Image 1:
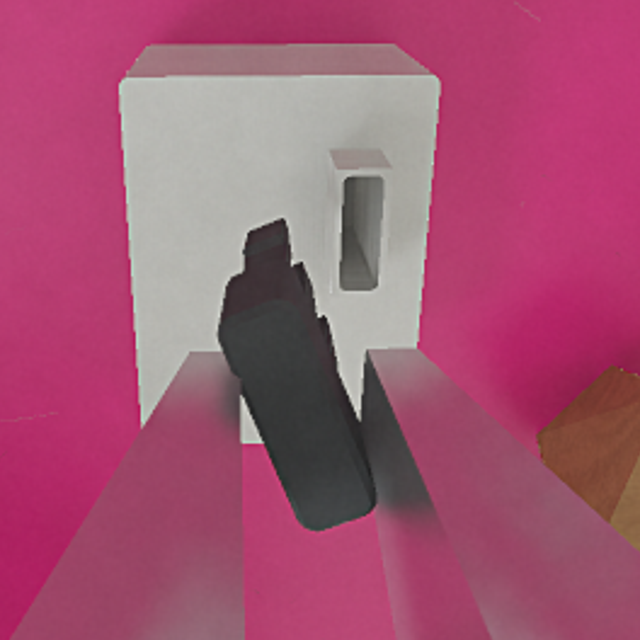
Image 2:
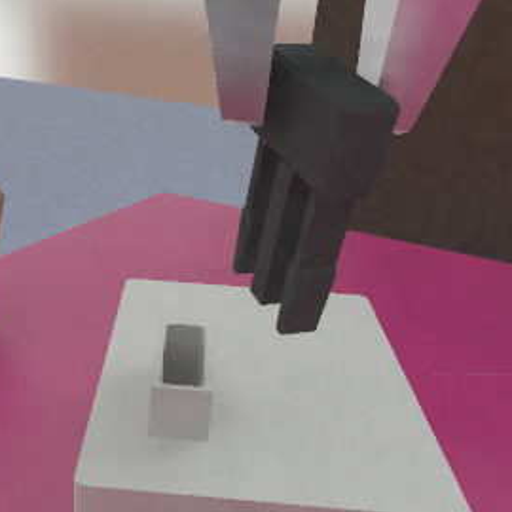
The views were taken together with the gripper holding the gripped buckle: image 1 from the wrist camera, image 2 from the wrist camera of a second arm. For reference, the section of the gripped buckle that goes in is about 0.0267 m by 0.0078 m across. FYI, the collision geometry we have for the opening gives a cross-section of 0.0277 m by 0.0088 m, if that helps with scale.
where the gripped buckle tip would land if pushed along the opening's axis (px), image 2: (263, 353)
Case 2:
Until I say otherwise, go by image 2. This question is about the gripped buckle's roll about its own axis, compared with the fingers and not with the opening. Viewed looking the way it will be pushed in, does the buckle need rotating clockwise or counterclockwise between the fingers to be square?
clockwise
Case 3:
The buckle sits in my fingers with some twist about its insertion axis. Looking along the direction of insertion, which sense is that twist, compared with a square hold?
Counterclockwise
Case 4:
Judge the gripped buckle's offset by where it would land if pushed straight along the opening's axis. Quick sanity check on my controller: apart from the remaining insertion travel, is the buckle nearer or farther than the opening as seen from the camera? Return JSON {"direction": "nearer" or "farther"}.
{"direction": "farther"}
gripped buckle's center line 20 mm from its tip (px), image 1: (292, 327)
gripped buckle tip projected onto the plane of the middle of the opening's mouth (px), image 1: (283, 246)
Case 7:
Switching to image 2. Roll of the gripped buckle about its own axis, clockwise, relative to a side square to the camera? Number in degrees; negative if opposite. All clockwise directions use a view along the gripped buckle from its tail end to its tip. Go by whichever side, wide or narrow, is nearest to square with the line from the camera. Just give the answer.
-33
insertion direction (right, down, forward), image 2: [-0.04, 0.87, 0.49]
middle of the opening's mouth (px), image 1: (361, 235)
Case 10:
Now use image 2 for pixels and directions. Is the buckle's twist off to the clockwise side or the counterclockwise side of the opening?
counterclockwise
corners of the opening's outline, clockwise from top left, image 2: (166, 323), (205, 326), (205, 387), (159, 383)
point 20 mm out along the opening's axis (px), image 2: (192, 262)
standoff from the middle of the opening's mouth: 13 mm
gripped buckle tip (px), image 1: (288, 279)
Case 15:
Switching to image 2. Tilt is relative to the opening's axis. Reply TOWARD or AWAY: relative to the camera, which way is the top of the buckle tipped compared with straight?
TOWARD
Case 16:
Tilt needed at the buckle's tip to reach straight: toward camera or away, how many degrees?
Toward, 10°
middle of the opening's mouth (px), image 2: (184, 352)
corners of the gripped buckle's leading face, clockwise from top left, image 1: (247, 231), (283, 217), (330, 326), (293, 340)
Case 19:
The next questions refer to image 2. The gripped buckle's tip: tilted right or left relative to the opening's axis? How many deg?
4° left
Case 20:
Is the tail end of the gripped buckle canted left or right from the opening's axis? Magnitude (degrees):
4° right
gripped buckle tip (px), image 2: (271, 297)
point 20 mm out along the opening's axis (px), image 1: (382, 288)
